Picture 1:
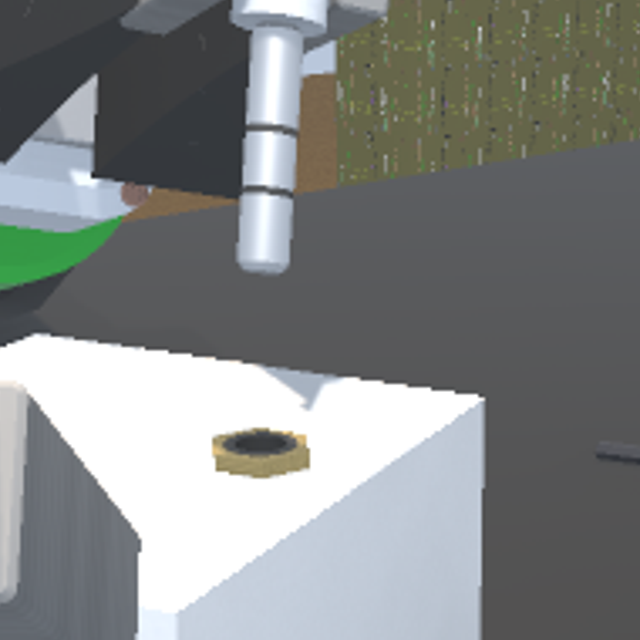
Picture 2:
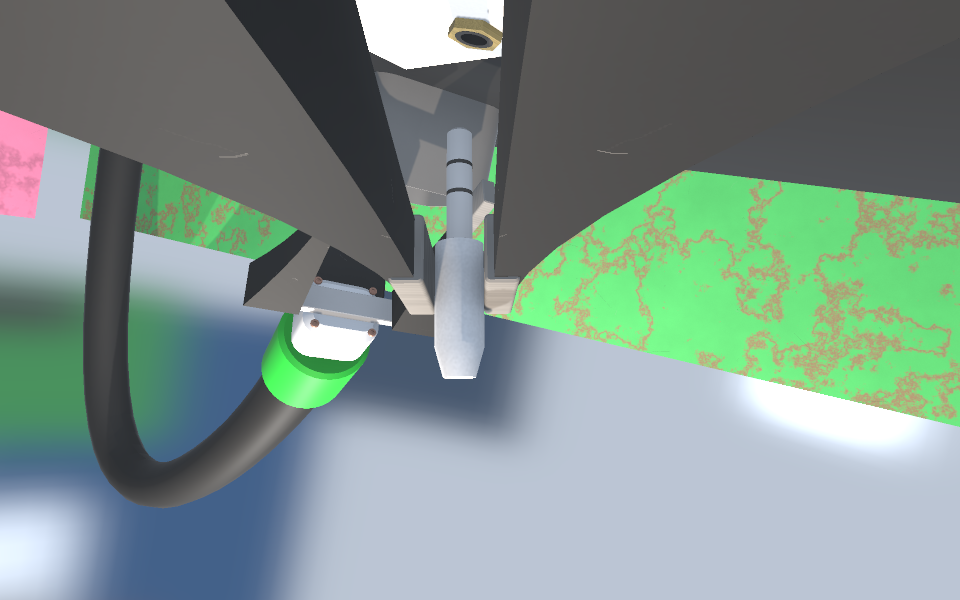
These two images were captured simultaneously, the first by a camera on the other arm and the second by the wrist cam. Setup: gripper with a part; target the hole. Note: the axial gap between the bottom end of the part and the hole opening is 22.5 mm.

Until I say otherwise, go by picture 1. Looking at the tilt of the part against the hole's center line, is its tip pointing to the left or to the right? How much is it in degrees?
6° left
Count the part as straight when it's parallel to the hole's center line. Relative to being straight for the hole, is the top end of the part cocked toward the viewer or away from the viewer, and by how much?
Away from the viewer, 19°
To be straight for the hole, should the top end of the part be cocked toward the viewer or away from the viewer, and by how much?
Toward the viewer, 19°
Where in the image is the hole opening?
[260, 443]
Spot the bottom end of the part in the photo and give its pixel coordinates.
[262, 271]
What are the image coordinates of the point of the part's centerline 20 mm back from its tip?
[273, 107]
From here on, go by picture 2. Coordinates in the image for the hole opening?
[473, 39]
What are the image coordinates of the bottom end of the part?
[459, 131]
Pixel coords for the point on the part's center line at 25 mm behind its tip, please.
[459, 225]
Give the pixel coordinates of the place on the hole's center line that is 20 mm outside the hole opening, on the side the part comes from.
[458, 120]
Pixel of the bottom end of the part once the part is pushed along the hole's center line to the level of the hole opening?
[476, 41]
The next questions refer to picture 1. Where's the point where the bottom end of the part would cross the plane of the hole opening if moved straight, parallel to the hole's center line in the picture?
[268, 445]
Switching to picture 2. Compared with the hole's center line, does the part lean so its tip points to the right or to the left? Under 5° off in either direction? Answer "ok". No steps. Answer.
Left
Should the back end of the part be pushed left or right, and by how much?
Left, 10°
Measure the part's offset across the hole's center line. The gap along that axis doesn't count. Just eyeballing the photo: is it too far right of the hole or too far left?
It's too far right.
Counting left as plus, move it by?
1 mm
